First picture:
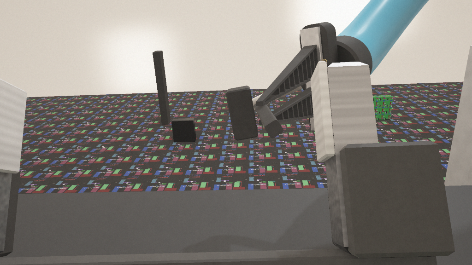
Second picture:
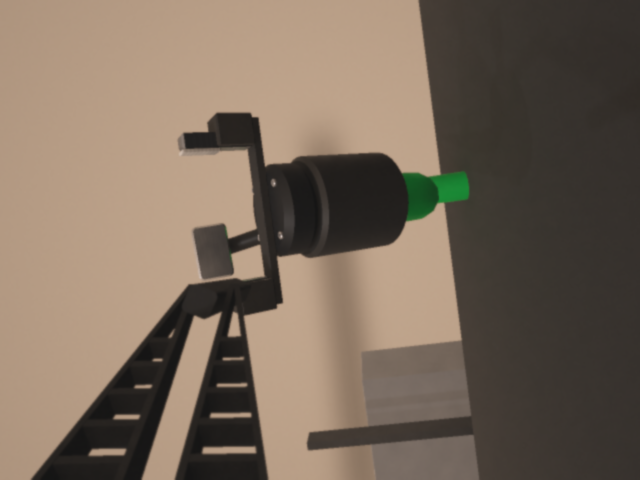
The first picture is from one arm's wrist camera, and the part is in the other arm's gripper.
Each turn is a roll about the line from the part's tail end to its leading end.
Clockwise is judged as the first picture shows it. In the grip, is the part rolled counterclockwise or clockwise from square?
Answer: counterclockwise
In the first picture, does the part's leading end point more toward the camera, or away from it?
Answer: toward
